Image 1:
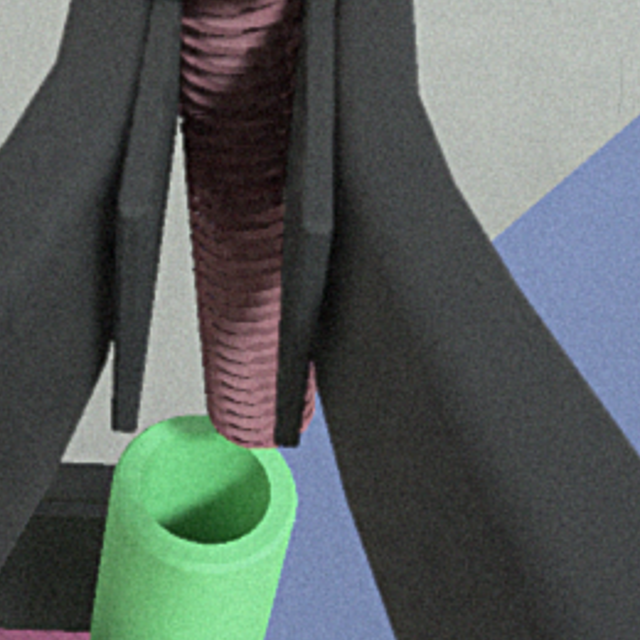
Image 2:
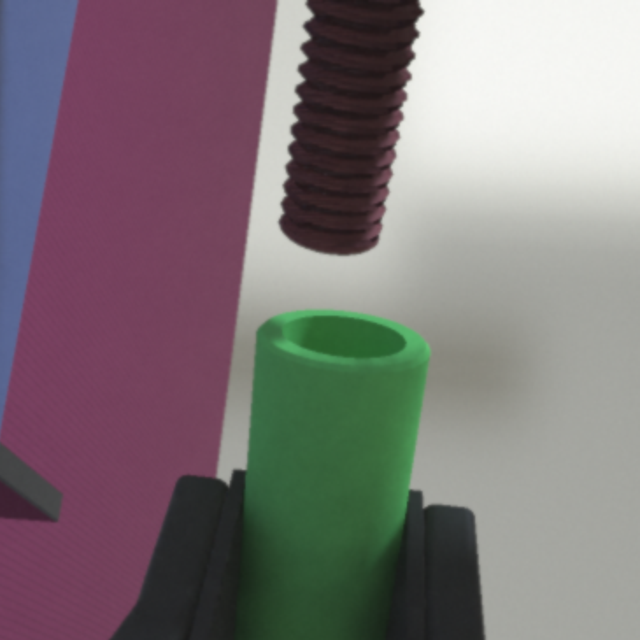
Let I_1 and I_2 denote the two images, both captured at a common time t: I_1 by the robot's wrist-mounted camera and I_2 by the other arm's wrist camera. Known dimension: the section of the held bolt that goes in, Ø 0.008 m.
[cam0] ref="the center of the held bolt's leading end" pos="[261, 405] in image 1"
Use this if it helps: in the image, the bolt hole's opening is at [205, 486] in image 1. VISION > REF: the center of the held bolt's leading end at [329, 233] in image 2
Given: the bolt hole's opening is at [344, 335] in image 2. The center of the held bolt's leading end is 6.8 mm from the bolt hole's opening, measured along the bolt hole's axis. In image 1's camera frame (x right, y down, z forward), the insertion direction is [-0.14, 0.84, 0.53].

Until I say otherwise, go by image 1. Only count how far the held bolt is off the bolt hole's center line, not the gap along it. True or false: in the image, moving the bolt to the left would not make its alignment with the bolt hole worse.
True

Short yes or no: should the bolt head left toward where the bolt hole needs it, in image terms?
Yes

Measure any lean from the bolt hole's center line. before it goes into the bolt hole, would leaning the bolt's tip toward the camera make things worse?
no

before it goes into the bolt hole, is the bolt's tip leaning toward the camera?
no

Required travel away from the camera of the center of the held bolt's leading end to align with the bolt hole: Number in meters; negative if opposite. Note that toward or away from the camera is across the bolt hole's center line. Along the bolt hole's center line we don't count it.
-0.0024

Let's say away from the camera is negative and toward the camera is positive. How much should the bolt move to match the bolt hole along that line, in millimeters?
+2.4 mm

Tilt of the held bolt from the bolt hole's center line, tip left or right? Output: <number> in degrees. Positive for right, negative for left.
+10

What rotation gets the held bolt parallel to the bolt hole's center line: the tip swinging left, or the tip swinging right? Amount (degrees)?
left, 10 degrees
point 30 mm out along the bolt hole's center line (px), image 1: [267, 175]
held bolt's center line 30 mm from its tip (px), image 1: [242, 87]
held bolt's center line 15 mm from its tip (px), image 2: [362, 24]
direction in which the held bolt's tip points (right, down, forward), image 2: [-0.15, 0.76, 0.63]
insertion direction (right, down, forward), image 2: [-0.10, 0.87, 0.48]
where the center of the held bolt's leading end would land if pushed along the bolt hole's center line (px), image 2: [320, 320]
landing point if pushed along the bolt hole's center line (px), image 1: [247, 467]

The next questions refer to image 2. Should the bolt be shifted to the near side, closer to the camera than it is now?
Yes

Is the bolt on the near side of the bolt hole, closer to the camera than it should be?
No

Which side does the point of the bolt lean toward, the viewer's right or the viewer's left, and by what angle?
The viewer's left, 3°

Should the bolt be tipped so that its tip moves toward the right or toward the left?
Its tip should move toward the right.
